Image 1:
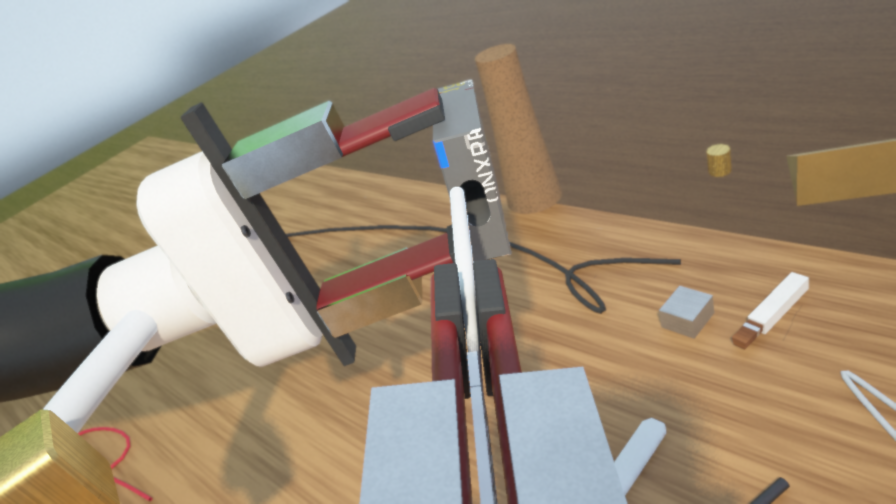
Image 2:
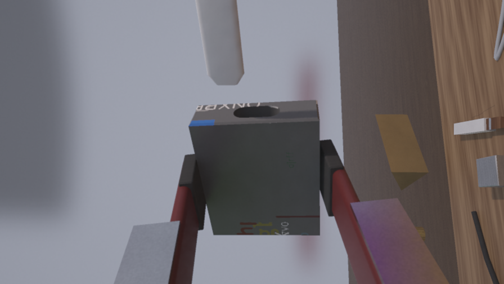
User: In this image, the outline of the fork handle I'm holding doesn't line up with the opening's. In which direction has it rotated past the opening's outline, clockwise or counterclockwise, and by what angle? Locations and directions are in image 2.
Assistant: Clockwise, 5.9°.

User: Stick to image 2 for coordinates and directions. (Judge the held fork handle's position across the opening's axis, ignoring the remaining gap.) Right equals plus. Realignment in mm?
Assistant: 9.9 mm

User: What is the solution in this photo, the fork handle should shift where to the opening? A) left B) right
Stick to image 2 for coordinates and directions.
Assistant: B

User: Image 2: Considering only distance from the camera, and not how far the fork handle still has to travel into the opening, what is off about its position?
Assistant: It is too close to the camera

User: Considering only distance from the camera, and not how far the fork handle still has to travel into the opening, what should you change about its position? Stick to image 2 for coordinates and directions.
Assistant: Move it farther from the camera

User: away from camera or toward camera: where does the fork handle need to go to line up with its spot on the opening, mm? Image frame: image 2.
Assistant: away from camera, 2.4 mm

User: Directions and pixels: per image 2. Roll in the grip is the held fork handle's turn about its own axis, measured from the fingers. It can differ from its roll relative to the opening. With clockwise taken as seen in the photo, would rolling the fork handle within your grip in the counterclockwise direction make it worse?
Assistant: Yes

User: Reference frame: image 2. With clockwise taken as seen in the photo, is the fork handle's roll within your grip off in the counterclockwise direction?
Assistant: Yes

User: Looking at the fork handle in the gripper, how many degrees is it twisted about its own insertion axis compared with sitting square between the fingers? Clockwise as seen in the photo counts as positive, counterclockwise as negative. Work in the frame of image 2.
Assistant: -2.9°
